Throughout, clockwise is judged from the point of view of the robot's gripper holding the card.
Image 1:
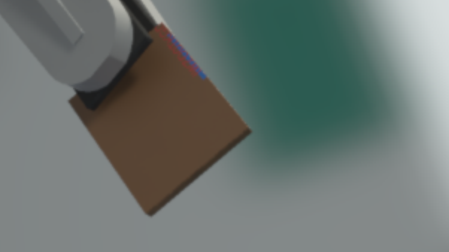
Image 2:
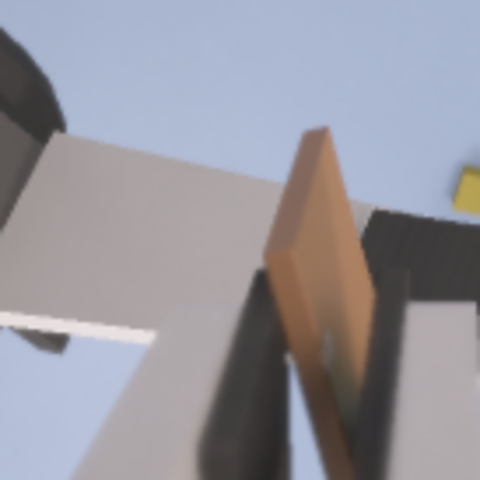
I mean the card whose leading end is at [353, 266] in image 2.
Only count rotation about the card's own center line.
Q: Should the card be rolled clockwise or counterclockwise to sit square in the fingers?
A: clockwise
